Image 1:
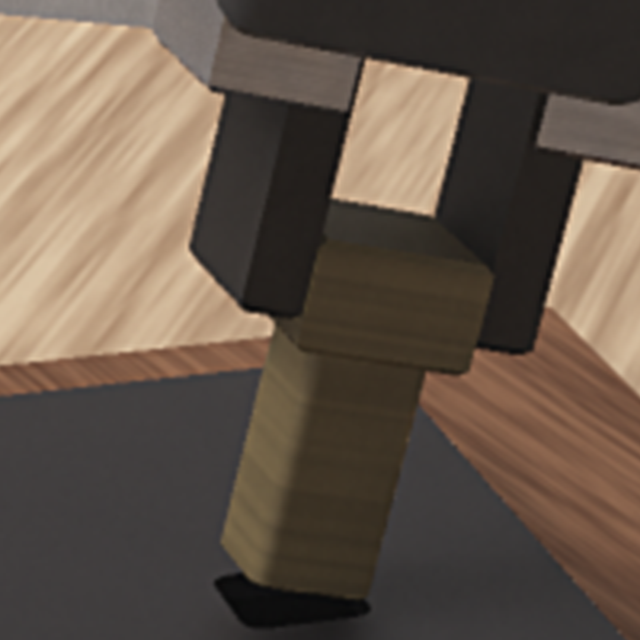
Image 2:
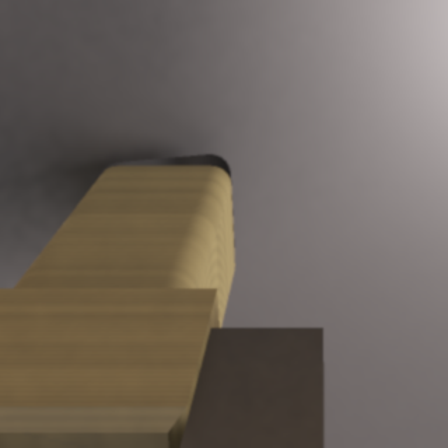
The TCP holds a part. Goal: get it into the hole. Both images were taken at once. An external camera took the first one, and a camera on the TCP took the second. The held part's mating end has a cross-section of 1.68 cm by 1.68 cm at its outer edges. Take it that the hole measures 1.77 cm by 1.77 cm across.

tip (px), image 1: (294, 571)
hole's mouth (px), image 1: (291, 595)
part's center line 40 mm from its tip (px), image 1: (367, 280)
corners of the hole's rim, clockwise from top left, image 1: (207, 577), (335, 561), (377, 614), (246, 631)
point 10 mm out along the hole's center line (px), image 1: (291, 525)
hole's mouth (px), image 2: (168, 219)
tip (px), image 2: (169, 224)
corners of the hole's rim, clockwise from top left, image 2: (93, 164), (230, 152), (235, 268), (106, 286)
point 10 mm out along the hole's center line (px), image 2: (172, 252)
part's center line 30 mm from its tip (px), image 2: (96, 382)
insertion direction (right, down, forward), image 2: [-0.26, -0.26, 0.93]
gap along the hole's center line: 4.0 mm
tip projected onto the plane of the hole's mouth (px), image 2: (167, 212)
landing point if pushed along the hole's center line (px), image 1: (294, 598)
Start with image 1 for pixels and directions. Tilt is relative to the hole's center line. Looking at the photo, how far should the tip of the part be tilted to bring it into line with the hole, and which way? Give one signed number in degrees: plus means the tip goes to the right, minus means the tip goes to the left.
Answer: 14°
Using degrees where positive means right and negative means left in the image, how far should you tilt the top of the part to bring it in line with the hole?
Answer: -14°
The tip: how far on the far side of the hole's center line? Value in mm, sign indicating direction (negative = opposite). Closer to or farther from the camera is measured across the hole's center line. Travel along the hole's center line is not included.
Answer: -1.0
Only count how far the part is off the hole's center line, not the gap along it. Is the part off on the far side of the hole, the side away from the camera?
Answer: No
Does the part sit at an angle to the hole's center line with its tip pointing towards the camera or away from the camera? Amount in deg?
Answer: towards, 7°
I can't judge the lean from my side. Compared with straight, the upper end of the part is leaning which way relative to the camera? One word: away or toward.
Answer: away
